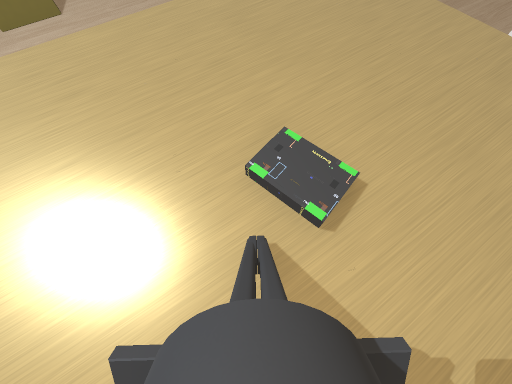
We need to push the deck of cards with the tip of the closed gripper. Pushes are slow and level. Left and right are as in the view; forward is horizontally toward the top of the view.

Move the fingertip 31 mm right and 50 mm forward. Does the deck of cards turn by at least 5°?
No.

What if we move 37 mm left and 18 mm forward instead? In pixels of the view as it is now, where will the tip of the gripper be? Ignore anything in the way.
(213, 219)

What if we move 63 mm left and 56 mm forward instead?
(188, 181)
